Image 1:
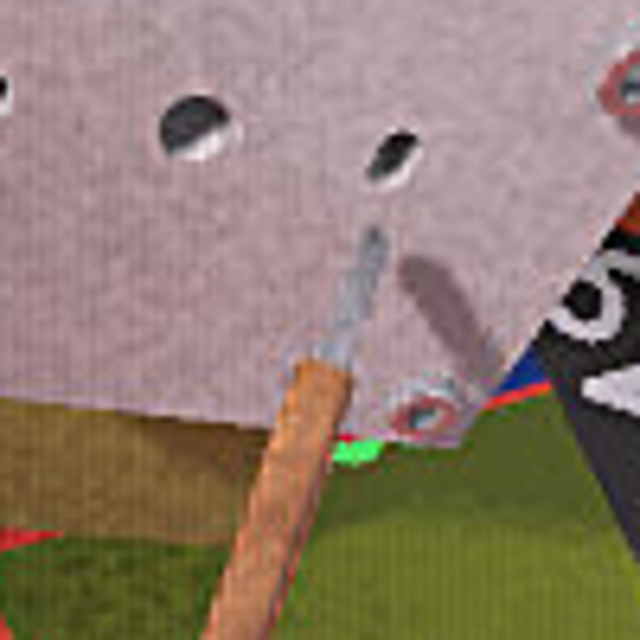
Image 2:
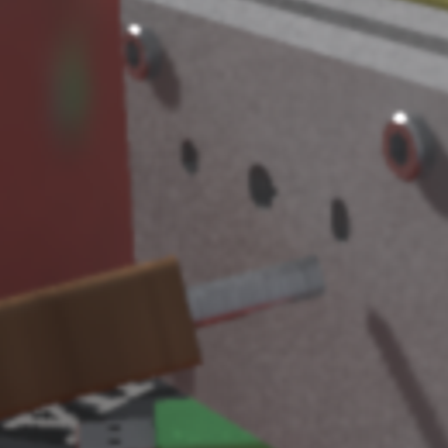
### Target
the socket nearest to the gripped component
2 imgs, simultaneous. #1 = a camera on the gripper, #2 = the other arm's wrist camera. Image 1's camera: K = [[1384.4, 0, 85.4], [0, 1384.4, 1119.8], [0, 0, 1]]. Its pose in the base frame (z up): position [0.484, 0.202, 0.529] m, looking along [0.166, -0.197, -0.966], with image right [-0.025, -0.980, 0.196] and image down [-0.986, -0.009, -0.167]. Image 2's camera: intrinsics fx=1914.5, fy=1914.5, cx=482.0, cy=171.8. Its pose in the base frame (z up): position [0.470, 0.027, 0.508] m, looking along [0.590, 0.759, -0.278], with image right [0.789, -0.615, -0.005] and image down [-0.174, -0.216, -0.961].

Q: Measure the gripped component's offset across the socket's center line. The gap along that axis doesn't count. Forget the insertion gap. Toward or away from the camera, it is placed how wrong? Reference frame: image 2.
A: Too far away from the camera
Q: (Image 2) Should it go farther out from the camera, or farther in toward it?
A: Farther in toward the camera, 1.5 mm.
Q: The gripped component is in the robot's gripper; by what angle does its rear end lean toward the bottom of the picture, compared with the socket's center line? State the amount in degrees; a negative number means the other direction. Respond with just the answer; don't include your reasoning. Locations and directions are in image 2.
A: 1
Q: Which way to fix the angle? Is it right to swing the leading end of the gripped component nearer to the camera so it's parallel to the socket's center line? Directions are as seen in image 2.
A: no
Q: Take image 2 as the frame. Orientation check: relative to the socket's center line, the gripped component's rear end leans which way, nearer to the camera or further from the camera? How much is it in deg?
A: further, 21°
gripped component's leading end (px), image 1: (372, 246)
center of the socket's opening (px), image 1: (394, 160)
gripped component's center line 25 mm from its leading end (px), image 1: (257, 582)
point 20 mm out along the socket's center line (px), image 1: (414, 436)
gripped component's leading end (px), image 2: (320, 274)
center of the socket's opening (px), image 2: (339, 220)
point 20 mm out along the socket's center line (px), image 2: (141, 265)
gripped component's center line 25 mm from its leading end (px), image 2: (43, 348)
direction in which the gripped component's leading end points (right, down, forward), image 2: [0.93, -0.24, 0.26]
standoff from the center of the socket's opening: 2.4 mm
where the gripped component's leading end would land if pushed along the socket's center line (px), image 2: (342, 269)
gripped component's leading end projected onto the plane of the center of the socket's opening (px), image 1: (370, 216)
